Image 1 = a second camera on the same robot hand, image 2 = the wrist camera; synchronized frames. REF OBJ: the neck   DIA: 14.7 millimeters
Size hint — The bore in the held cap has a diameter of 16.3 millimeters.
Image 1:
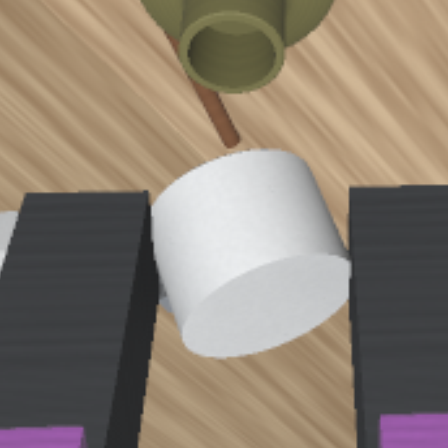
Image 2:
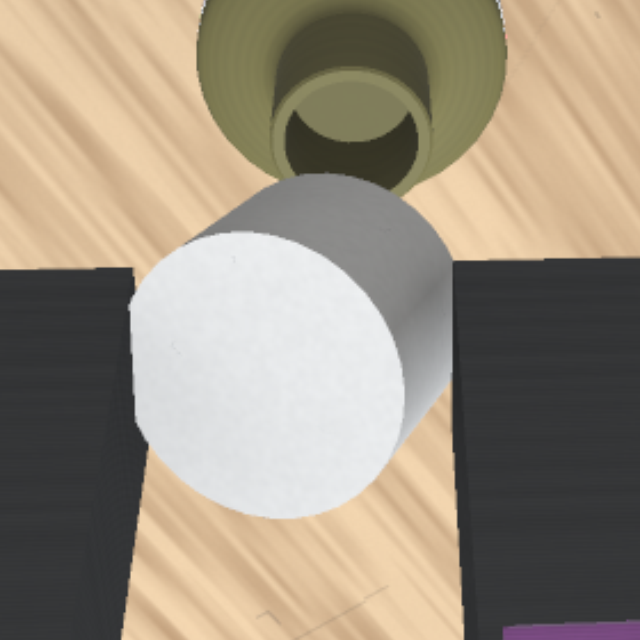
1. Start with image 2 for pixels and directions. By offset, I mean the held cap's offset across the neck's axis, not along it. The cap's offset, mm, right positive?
-0.9 mm
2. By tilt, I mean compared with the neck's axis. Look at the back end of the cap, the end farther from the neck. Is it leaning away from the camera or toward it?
Toward it
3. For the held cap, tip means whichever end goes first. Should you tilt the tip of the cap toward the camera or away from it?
toward
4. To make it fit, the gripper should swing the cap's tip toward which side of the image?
Left
